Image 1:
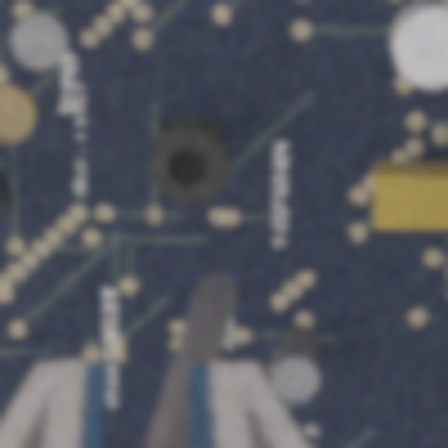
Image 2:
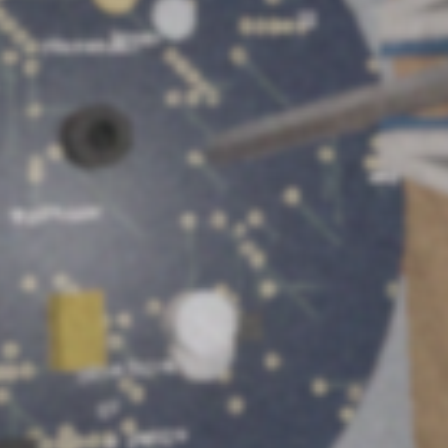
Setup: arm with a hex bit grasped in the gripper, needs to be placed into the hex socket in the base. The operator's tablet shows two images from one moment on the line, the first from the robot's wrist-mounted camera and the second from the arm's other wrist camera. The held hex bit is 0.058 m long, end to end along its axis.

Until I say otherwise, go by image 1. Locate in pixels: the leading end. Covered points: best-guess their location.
(217,291)
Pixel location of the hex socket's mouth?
(188,167)
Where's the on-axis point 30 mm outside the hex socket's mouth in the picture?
(170,276)
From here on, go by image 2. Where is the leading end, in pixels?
(217,150)
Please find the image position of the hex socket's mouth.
(102,135)
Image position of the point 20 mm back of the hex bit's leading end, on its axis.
(308,124)
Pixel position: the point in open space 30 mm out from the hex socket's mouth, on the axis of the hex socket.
(202,115)
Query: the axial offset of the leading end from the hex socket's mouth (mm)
33
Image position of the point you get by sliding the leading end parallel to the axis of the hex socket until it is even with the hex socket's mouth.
(105,168)
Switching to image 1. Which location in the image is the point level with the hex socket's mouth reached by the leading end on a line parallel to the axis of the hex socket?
(228,167)
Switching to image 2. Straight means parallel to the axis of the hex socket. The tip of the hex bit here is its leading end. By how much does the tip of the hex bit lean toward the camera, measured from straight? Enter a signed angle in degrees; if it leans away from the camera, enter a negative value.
2°
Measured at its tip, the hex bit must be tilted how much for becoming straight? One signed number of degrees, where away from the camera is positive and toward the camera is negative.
+2°
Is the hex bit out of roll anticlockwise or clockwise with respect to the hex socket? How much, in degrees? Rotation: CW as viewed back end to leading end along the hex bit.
Can't tell exactly from this view: probably between 8 deg clockwise and 22 deg anticlockwise. I'd look again from closer, or from another side.
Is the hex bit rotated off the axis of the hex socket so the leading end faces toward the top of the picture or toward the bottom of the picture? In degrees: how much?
3 deg down
